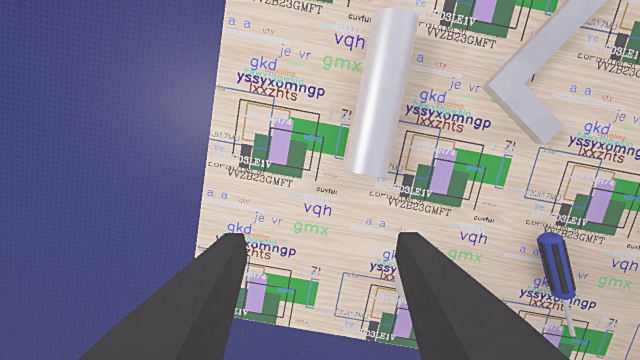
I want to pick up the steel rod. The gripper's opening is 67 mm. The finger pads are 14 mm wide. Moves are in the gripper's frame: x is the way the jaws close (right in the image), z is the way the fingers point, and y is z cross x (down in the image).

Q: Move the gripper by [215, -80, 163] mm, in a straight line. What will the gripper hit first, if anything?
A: Nothing
